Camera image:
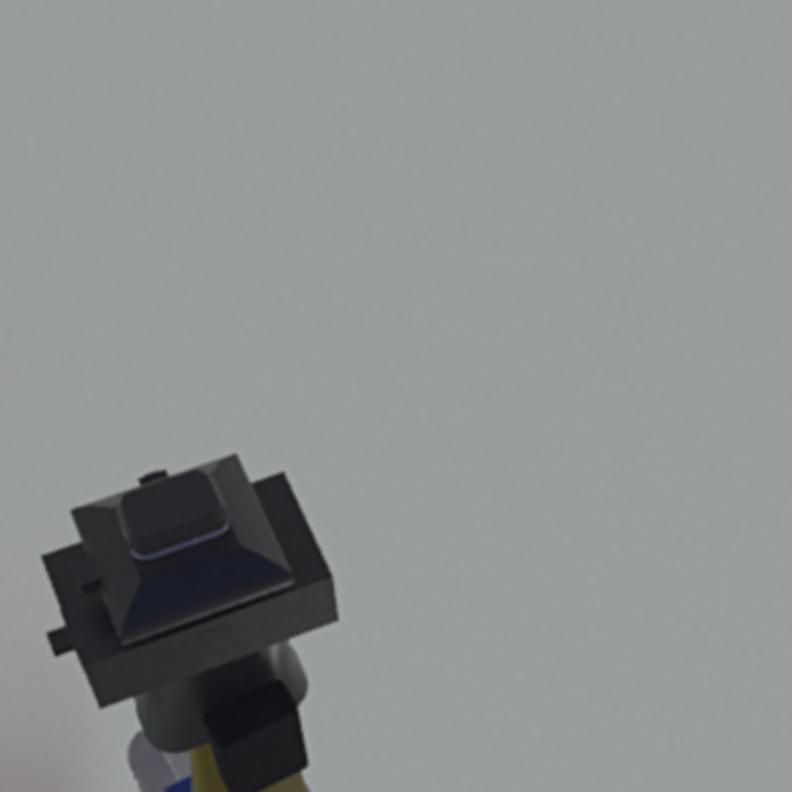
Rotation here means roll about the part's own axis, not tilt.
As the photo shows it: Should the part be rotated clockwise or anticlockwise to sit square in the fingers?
Anticlockwise
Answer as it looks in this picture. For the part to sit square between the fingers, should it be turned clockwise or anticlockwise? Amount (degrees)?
Anticlockwise, 6°
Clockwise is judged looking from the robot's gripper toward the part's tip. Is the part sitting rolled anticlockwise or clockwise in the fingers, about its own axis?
Anticlockwise
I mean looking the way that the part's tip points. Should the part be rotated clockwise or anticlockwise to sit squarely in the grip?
Clockwise
